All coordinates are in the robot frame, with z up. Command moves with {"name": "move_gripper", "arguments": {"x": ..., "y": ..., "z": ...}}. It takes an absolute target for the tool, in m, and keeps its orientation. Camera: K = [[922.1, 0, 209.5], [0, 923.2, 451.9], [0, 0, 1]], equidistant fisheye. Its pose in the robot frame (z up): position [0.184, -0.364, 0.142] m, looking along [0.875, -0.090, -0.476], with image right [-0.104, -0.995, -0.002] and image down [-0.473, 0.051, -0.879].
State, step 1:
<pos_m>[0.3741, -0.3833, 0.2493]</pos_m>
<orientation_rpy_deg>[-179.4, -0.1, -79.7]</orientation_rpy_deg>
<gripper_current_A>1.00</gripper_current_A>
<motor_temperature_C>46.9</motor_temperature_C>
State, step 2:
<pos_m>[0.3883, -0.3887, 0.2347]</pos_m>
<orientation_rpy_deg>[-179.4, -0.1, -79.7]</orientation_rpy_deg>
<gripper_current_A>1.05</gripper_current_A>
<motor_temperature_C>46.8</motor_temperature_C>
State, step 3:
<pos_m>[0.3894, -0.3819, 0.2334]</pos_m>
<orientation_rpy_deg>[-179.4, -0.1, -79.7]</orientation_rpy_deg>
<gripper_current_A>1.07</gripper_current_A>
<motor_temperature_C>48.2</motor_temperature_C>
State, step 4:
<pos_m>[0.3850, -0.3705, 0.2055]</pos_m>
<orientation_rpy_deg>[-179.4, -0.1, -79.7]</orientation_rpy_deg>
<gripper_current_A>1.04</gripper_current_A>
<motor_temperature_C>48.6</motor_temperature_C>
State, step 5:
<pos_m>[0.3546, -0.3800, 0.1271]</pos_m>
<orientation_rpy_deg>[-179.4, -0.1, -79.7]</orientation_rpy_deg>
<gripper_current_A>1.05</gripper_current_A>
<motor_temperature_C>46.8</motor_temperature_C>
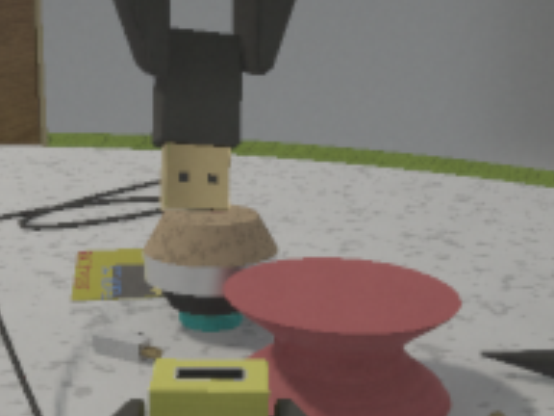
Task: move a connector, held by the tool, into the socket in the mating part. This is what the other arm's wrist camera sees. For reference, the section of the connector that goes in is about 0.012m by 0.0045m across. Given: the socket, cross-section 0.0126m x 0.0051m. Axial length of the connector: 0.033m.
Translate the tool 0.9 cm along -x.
{"name": "move_gripper", "arguments": {"x": 0.3456, "y": -0.3800, "z": 0.1271}}

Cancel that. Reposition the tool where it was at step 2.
{"name": "move_gripper", "arguments": {"x": 0.3883, "y": -0.3887, "z": 0.2347}}

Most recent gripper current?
1.05 A
